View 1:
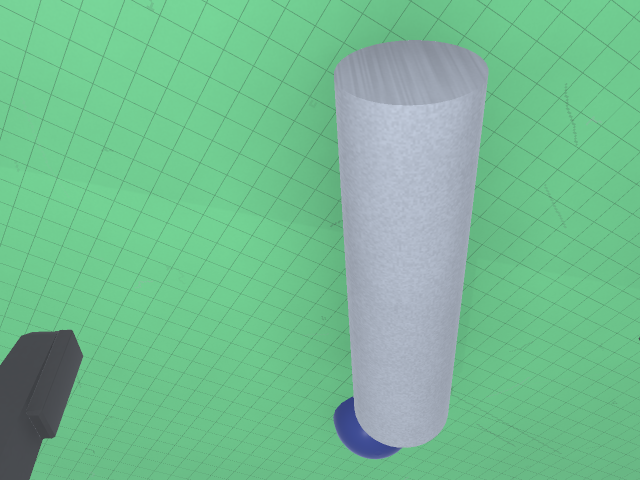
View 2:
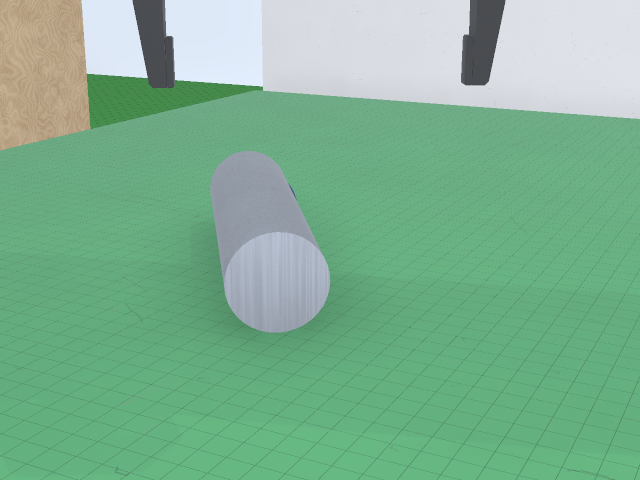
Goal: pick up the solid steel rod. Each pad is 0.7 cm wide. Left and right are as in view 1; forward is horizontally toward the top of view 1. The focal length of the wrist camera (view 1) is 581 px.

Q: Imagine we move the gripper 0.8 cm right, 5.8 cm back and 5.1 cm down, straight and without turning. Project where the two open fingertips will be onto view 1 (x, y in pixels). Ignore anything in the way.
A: (202, 336) and (528, 326)

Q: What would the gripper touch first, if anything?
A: Nothing
